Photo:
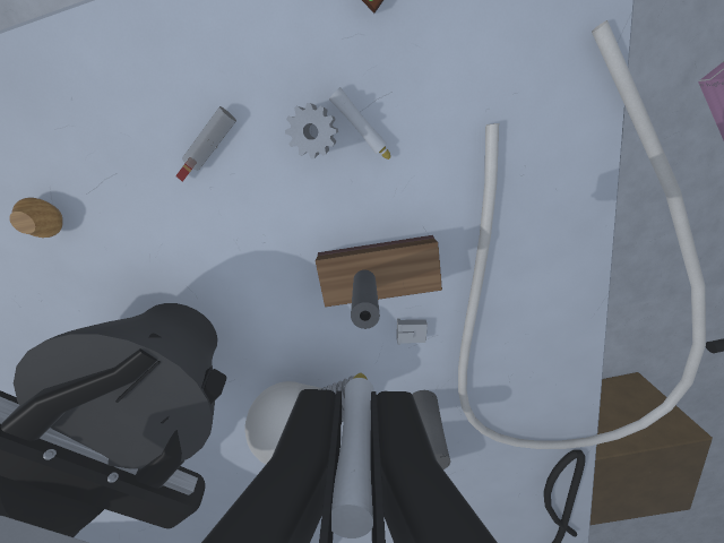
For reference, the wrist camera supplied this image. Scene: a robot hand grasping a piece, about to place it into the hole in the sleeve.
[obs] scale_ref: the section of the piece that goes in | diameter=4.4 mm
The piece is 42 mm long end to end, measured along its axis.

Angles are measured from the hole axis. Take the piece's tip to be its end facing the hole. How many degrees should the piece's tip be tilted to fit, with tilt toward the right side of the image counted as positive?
-2°
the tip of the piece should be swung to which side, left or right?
left
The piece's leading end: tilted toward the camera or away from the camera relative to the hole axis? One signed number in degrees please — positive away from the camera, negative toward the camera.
+1
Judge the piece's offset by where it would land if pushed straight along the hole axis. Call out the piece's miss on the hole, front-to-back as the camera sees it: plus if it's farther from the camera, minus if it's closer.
-3.3 mm
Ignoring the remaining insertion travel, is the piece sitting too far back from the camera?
No.
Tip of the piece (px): (360, 375)
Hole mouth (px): (365, 315)
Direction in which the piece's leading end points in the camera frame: [0.04, -0.29, 0.96]
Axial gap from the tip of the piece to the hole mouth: 47.7 mm
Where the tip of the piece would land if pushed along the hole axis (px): (361, 309)
